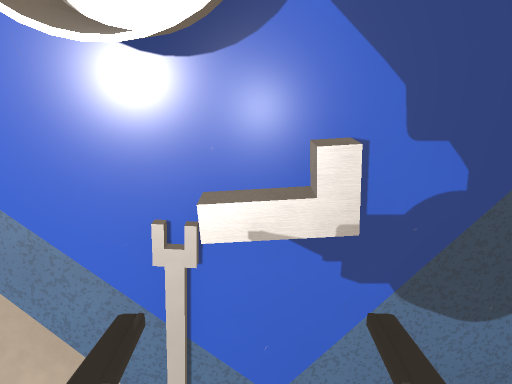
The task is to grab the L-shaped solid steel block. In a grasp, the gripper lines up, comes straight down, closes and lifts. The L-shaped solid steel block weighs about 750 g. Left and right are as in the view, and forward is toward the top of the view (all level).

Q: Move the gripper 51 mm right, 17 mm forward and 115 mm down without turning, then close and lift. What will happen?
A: It's held firmly, and lifts cleanly.

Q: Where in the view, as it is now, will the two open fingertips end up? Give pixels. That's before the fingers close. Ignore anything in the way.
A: (274, 181) and (391, 181)

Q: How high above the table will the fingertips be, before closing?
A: 11 mm
